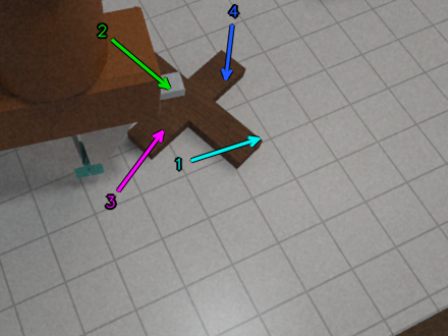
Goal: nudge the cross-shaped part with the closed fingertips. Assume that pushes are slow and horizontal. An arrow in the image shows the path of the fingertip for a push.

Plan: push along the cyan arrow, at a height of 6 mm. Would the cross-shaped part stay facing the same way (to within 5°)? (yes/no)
no
